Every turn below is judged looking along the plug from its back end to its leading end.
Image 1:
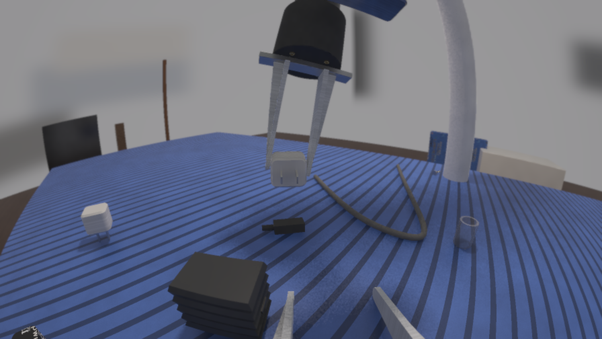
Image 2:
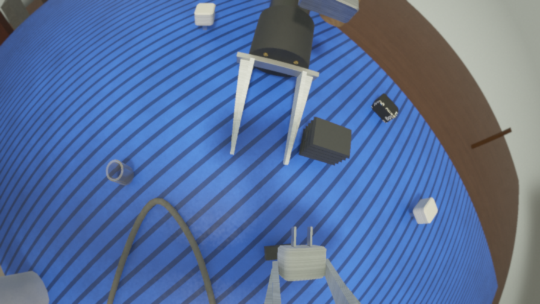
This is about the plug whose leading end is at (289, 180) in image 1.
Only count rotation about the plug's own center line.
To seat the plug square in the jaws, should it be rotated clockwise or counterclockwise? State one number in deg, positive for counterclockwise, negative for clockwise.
12
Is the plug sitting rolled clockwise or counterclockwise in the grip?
clockwise
